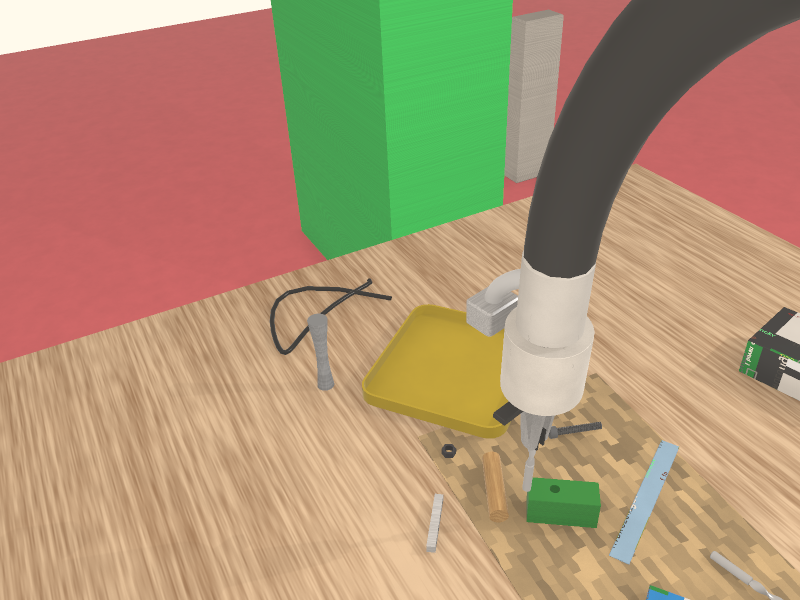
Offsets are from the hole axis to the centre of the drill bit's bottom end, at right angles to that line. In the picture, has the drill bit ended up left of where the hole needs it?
Yes
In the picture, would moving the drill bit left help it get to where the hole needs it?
No
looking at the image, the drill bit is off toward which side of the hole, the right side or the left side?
the left side
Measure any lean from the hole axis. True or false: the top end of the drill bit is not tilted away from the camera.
True
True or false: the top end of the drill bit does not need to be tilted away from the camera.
False
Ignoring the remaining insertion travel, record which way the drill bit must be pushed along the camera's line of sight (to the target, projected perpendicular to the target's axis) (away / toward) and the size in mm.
Away, 12 mm
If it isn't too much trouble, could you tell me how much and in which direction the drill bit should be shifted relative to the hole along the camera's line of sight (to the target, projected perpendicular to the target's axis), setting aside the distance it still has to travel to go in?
12 mm away from the camera
